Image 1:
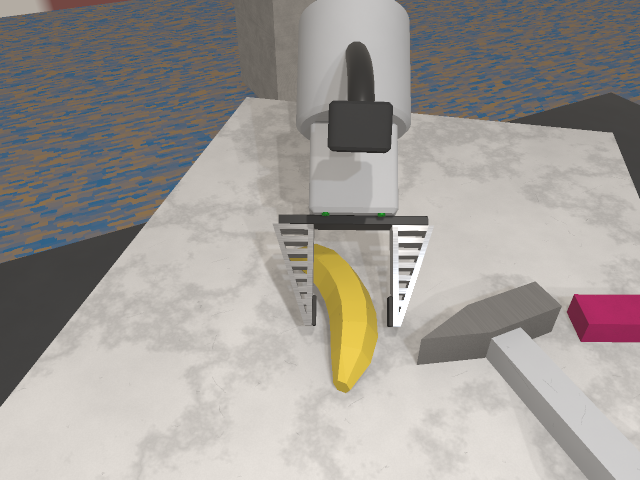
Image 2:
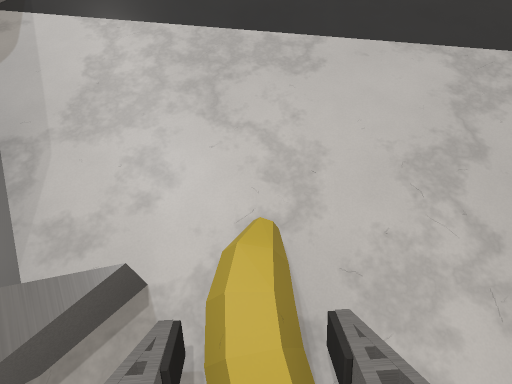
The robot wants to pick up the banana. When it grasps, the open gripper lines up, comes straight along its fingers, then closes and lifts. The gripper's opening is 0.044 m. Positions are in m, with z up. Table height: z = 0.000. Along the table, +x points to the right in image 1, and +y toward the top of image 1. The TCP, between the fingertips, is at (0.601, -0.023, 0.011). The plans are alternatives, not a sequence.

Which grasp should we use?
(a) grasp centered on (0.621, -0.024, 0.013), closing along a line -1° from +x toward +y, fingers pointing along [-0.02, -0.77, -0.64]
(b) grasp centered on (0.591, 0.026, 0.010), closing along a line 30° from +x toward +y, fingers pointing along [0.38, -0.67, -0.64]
(b)

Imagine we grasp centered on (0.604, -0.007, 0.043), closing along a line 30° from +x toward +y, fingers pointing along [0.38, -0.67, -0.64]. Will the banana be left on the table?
Yes.

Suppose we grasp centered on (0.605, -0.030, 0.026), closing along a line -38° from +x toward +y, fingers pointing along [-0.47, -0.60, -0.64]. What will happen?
A finger hits the banana on the way in.

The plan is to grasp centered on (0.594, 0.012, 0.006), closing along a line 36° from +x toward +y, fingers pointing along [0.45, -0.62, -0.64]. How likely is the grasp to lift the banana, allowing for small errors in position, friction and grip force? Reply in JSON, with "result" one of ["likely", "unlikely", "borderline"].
{"result": "likely"}

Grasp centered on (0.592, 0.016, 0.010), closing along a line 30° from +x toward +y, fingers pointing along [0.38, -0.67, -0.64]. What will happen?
It's held firmly, and lifts cleanly.

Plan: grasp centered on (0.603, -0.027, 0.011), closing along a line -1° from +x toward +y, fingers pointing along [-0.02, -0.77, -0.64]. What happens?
It's held firmly, and lifts cleanly.

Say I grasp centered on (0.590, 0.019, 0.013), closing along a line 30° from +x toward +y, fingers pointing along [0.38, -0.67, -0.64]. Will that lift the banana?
Yes.

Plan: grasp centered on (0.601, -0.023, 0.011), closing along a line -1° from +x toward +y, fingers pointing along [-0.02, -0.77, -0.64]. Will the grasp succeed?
Yes.
